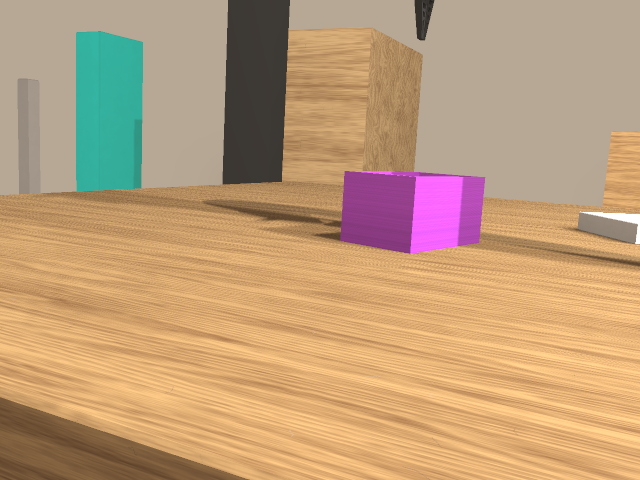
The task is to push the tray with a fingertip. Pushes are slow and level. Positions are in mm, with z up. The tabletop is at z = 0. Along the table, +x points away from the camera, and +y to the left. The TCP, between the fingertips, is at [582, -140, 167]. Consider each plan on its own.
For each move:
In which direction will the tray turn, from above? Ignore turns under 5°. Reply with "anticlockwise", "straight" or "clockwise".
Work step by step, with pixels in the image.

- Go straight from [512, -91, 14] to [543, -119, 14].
Center of mass: [414, 214]
Path: [353, 231] to [386, 228]
The line of the push goes through the center of mass.
That leaves almost no lever to turn it.
Answer: straight

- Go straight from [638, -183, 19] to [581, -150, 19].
Center of mass: [414, 214]
Path: [443, 213] to [419, 218]
The line of the push goes through the center of mass.
That leaves almost no lever to turn it.
Answer: straight
